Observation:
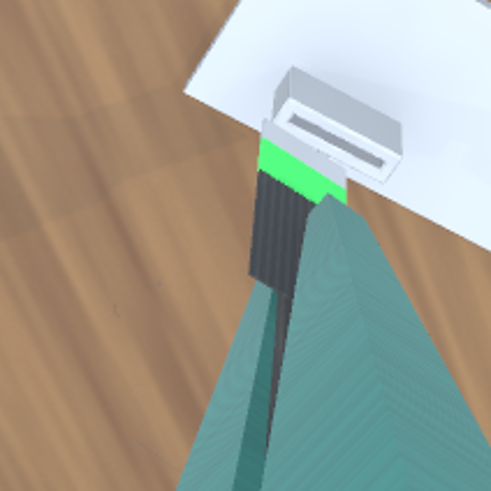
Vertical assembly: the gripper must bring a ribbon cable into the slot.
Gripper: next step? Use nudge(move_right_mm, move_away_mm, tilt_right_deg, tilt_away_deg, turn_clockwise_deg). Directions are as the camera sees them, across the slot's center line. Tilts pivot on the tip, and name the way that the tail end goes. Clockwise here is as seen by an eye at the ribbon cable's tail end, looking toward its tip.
nudge(4.0, 1.9, -1, -5, -8)
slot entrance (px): [337, 143]
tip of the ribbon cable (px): [304, 145]
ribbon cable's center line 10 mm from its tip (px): [302, 196]
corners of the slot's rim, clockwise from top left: [293, 115], [385, 163], [379, 170], [288, 123]
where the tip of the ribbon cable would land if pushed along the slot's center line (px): [306, 128]
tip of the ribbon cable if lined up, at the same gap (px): [336, 160]
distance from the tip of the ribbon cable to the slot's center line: 4 mm
